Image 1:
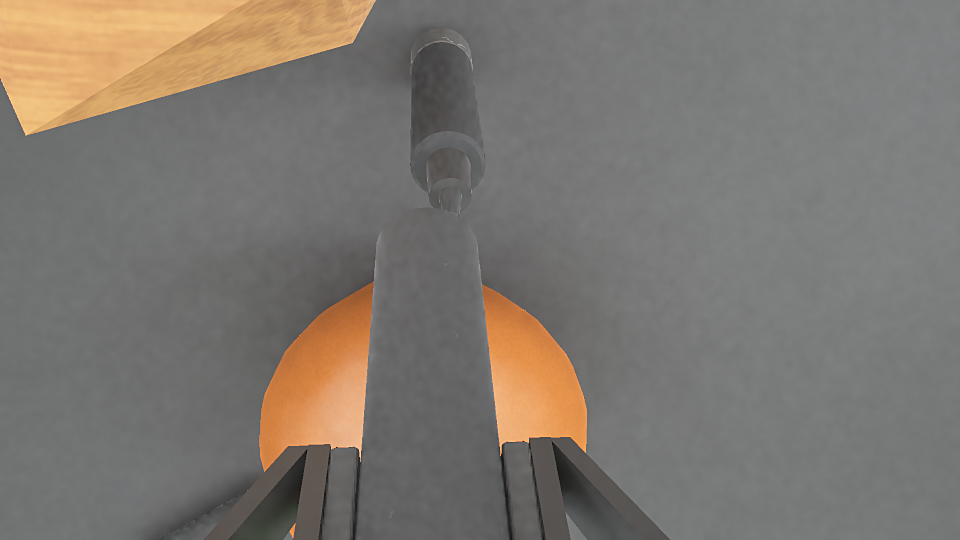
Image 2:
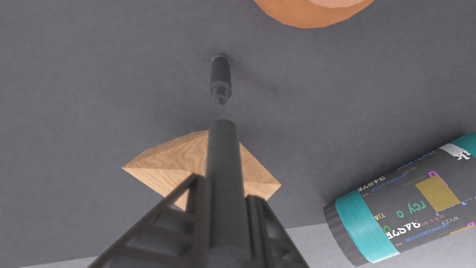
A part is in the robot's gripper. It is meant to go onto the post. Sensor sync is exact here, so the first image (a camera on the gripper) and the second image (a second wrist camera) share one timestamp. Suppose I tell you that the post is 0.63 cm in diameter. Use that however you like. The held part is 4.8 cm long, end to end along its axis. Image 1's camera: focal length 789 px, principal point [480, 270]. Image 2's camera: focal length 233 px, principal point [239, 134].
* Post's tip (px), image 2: [220, 106]
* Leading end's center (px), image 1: [427, 249]
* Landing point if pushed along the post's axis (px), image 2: [223, 115]
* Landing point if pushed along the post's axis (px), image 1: [426, 197]

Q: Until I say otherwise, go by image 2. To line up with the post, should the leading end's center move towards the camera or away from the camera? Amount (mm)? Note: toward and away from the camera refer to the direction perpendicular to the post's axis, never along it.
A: Towards, 4 mm

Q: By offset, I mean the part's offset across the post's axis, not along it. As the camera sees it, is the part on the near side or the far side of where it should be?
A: the far side
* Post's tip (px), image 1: [451, 218]
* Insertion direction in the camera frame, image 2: [-0.06, -0.59, 0.81]

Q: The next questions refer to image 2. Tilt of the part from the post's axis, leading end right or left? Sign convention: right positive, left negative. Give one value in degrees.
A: 0
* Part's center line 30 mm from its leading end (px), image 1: [430, 456]
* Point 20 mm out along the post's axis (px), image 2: [220, 135]
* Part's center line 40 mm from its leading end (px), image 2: [224, 224]
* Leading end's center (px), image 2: [223, 131]
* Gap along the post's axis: 11 mm
